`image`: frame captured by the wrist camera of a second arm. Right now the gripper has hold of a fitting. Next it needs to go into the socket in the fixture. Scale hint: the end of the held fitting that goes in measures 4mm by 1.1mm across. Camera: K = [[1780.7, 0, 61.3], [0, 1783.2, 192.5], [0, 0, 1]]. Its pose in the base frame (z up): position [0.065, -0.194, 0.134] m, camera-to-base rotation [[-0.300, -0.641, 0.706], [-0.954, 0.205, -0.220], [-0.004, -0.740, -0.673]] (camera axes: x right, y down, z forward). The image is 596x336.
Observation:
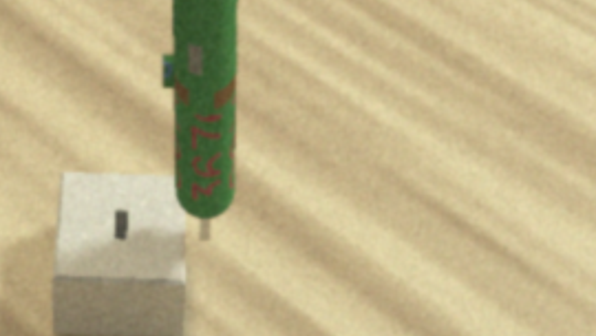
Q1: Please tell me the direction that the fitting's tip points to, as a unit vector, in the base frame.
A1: [-0.03, -0.04, -1.00]
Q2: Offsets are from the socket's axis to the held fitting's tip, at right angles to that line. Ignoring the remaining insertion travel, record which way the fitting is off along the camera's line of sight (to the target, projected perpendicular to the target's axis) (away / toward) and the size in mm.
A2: Toward, 1.4 mm
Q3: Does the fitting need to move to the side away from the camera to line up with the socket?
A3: Yes
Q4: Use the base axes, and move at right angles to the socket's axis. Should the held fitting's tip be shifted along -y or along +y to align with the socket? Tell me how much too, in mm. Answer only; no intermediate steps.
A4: +y, 7.4 mm
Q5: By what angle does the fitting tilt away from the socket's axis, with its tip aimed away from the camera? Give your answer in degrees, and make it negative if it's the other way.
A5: -1
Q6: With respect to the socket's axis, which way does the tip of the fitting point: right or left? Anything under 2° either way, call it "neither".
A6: Right
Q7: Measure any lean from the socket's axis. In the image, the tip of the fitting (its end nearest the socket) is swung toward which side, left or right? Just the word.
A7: right
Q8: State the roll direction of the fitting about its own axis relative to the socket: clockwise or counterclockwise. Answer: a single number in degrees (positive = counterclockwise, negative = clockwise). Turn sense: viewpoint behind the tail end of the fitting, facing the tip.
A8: 0
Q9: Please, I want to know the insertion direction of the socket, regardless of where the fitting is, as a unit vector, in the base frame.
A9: [0.00, 0.00, -1.00]
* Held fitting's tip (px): [204, 228]
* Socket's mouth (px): [121, 224]
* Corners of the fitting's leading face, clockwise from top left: [199, 215], [209, 215], [210, 241], [199, 241]
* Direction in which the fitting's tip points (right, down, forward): [0.05, 0.75, 0.66]
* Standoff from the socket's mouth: 1.3 mm
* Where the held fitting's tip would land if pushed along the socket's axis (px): [204, 237]
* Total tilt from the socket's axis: 3°
